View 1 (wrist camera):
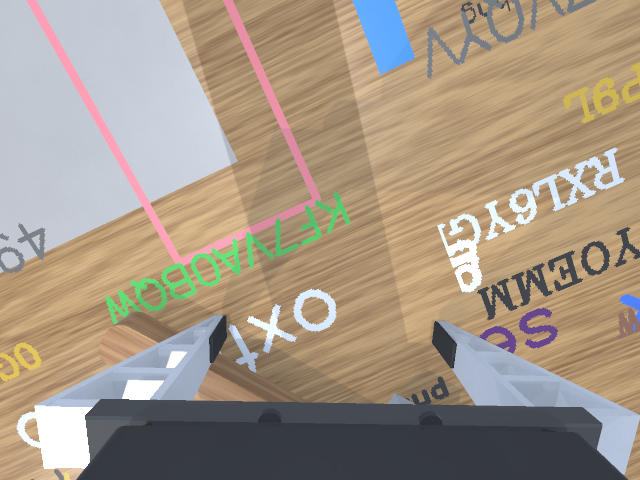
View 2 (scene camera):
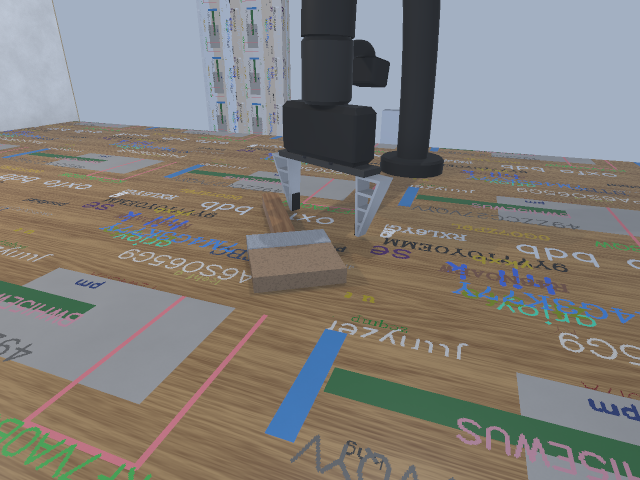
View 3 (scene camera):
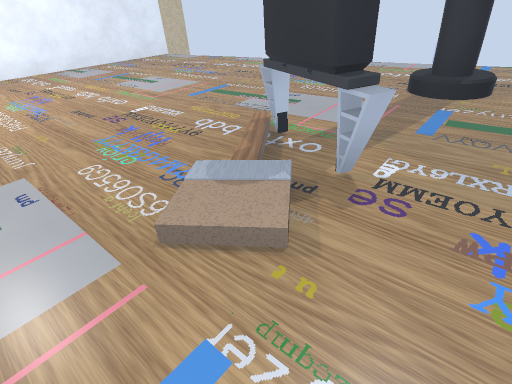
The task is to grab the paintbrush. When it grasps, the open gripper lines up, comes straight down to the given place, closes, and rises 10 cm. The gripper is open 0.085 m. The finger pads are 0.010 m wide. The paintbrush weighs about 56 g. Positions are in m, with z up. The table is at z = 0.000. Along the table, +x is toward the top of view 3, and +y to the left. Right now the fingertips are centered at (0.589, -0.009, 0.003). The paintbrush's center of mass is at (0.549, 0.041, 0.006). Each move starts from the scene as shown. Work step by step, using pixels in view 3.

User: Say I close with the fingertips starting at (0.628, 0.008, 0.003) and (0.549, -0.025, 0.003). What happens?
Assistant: Open fingertips: (283, 132) and (341, 169)
Their height above the table: 0.003 m
Way in: clear.
Between the pads: nothing. They close 0.011 m to the side of it.
Answer: The fingers miss it, and close on air.

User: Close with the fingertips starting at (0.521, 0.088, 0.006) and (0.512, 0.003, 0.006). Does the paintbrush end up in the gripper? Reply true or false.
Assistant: Open fingertips: (164, 197) and (307, 197)
Their height above the table: 0.006 m
Way in: clear.
The fingers overlap it by 0.006 m from their tips.
Width at the pads: 0.065 m
Once gripped, the pads press on it head-on.
Weight: about 56 g
Center of mass: (243, 171), 0.033 m horizontally from the middle of where it's gripped
The pads can hold that.
Answer: true

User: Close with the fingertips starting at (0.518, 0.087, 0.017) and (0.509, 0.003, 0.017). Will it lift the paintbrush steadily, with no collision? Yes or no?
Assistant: Open fingertips: (159, 184) and (309, 183)
Their height above the table: 0.017 m
Way in: clear.
Between the pads: nothing. They close 0.005 m short of it.
Answer: No

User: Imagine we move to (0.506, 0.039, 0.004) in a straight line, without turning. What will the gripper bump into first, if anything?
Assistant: Path of the gripper's tip: (307, 148) to (243, 210)
Height above the table: 0.003 m to 0.004 m
After 0.013 m, a finger hits the paintbrush at (266, 126).
Answer: The paintbrush

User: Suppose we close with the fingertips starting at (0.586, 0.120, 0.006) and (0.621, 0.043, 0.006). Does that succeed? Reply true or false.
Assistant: Open fingertips: (145, 156) and (243, 134)
Their height above the table: 0.006 m
Way in: a finger hits the paintbrush at (245, 130).
Answer: false

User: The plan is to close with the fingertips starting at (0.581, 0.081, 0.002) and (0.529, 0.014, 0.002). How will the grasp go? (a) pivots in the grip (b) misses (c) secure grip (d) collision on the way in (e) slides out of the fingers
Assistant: Open fingertips: (193, 160) and (284, 189)
Their height above the table: 0.002 m
Way in: a finger hits the paintbrush at (280, 177).
Answer: d
